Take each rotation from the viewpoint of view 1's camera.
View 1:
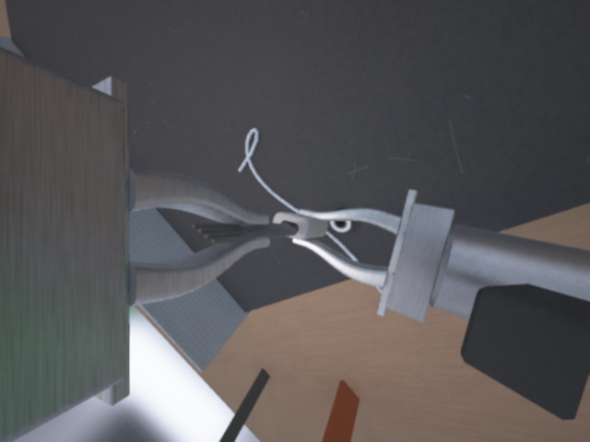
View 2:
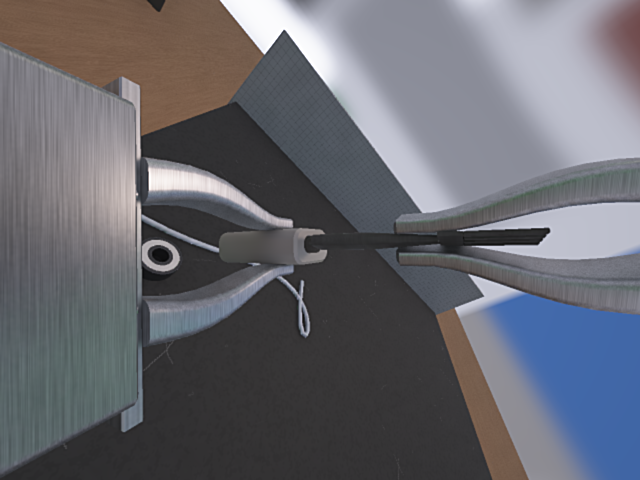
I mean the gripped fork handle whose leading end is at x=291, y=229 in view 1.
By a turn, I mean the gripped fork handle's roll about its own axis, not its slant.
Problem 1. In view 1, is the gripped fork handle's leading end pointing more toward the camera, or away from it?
away
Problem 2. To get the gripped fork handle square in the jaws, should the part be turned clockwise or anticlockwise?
anticlockwise
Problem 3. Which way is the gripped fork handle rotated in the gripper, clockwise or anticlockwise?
clockwise
